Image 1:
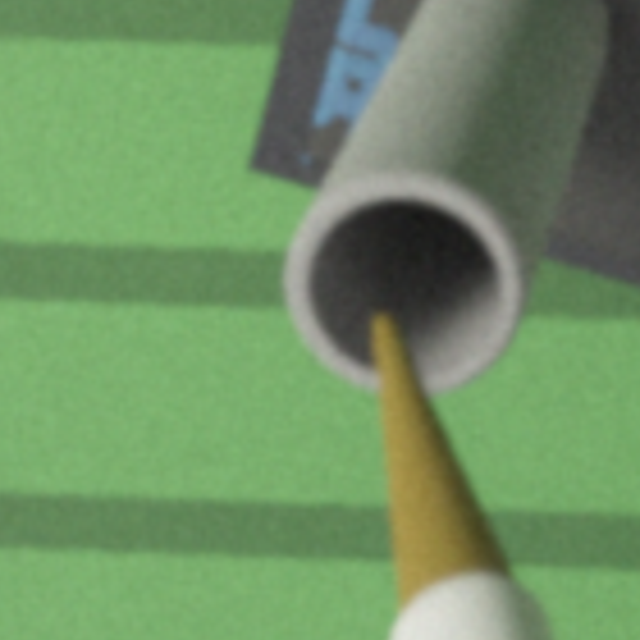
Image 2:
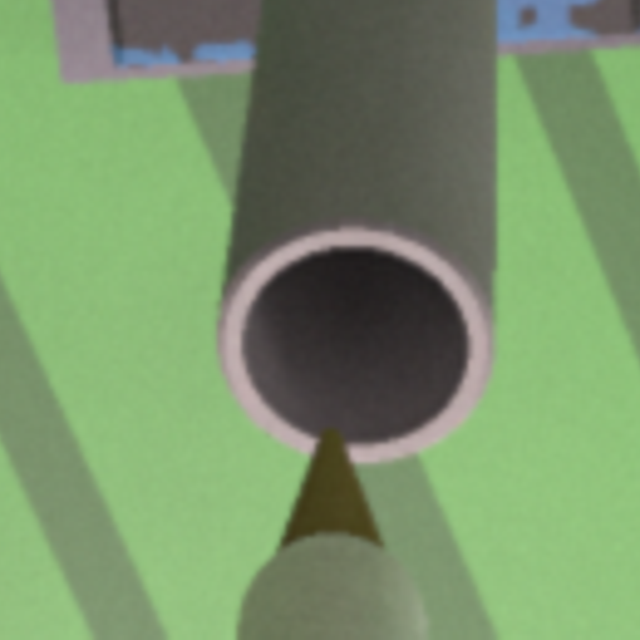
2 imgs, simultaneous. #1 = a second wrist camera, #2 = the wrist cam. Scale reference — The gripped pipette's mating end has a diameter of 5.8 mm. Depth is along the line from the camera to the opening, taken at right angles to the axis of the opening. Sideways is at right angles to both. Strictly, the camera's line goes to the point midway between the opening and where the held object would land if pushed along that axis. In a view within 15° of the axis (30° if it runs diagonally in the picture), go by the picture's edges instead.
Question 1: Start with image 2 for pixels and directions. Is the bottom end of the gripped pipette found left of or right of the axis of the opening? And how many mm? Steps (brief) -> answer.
Leading end at (330, 440), opening at (355, 346)
Gap along the axis ≈ 7.0 mm
Pushed straight in, it lands at (338, 350)
Its miss has a component of 17.1 px left
Scale that way ≈ 21.29 px/mm
Offset = 17.1 / 21.29 = 0.8 mm
Answer: 0.8 mm left

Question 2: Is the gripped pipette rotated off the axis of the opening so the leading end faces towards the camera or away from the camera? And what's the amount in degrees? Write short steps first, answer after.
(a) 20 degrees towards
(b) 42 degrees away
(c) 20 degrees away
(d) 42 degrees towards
If it were straight, the gripped pipette would be seen about 35° from end-on
It's seen about 15° from end-on
Its tail end leans 35 - 15 = 20° towards the camera, so its leading end points away from the camera
Answer: c

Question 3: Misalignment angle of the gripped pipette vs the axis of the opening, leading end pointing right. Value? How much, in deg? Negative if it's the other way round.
-1
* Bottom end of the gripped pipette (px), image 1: (384, 324)
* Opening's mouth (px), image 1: (404, 288)
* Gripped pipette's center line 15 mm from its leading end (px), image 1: (430, 491)
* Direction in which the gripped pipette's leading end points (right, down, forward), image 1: [-0.26, -0.42, 0.87]
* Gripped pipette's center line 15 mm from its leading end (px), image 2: (331, 540)
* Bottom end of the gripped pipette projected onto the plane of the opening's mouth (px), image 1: (406, 274)
